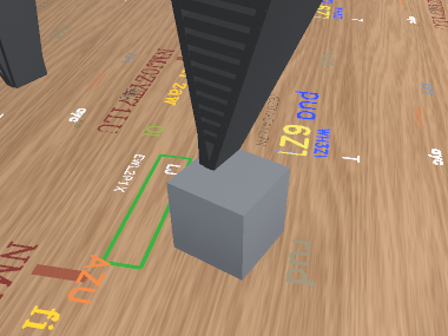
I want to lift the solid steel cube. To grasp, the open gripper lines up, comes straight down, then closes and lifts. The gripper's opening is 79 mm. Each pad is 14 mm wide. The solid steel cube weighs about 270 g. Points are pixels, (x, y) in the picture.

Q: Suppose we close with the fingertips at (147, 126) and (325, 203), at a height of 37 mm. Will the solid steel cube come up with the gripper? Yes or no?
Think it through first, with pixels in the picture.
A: Way in: clear.
Between the pads: nothing. They close 5 mm short of it.
Answer: No
